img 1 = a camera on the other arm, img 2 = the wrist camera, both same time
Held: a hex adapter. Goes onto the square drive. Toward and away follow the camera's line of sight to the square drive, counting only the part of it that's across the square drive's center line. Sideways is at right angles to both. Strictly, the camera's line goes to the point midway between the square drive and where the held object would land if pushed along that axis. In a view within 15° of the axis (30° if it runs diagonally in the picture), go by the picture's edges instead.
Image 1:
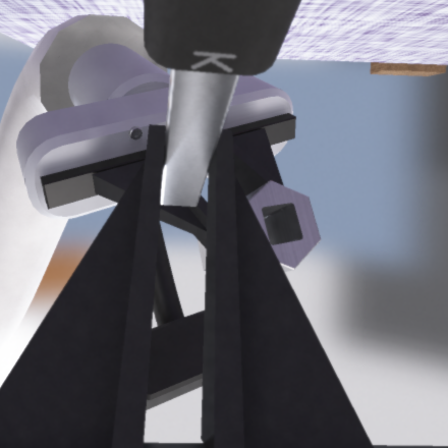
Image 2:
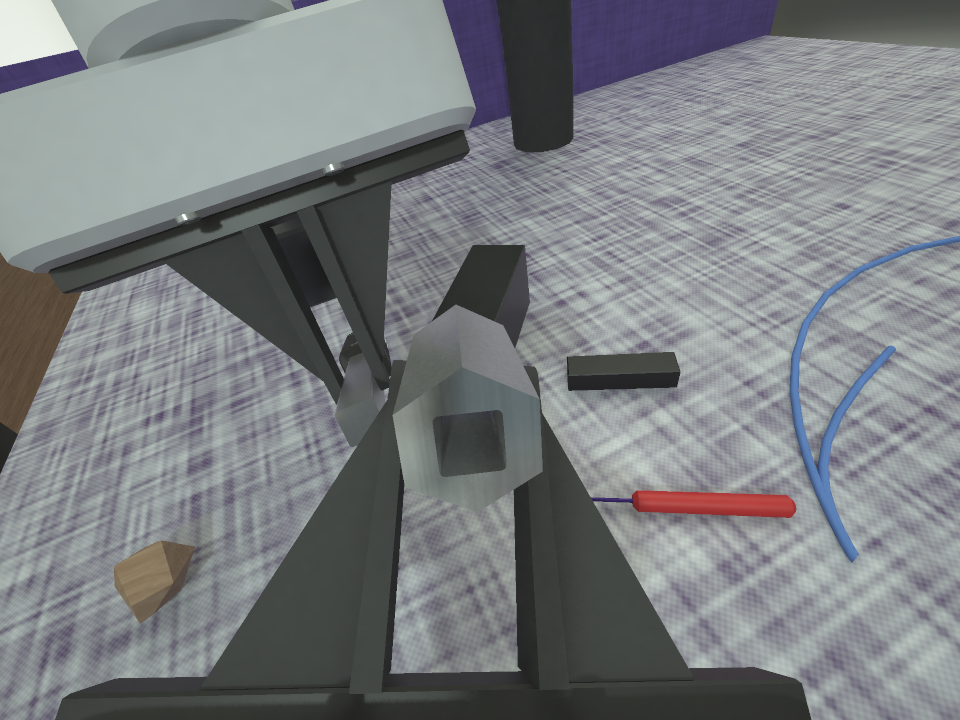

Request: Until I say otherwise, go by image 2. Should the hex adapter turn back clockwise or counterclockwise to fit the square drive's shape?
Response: counterclockwise

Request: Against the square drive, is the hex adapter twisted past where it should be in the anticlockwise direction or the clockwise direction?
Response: clockwise

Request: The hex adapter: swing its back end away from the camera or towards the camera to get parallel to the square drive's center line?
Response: Towards

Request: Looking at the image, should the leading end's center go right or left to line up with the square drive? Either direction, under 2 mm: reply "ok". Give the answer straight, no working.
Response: Left

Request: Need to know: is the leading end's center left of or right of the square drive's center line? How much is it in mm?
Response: Right, 26.6 mm

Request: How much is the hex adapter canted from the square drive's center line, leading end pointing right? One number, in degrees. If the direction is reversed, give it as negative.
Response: +11

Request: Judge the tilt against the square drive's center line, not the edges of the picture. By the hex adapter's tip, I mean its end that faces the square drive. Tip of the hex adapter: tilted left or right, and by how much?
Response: Right by 11°

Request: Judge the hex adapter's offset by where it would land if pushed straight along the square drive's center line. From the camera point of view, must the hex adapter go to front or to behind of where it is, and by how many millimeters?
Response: To behind, 9.6 mm

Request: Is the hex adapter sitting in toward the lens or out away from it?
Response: in
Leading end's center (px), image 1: (282, 223)
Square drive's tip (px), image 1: (179, 187)
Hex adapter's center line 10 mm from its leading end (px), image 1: (266, 230)
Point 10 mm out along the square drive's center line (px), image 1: (177, 200)
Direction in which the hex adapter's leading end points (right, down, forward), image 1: [0.30, -0.39, -0.87]
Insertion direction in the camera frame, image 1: [0.11, -0.46, -0.88]
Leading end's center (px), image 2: (461, 354)
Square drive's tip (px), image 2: (361, 422)
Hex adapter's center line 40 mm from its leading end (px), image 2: (470, 440)
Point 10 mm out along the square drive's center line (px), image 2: (360, 438)
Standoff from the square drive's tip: 3.2 mm
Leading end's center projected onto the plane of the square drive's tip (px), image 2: (458, 351)
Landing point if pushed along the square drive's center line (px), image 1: (285, 220)
